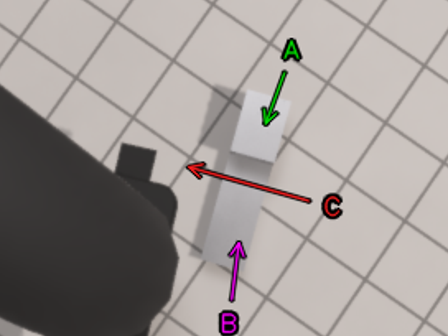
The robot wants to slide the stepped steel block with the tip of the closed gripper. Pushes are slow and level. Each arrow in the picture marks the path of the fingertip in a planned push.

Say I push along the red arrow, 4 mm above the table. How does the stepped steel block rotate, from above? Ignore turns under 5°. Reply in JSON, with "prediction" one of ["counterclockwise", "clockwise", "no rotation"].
{"prediction": "clockwise"}
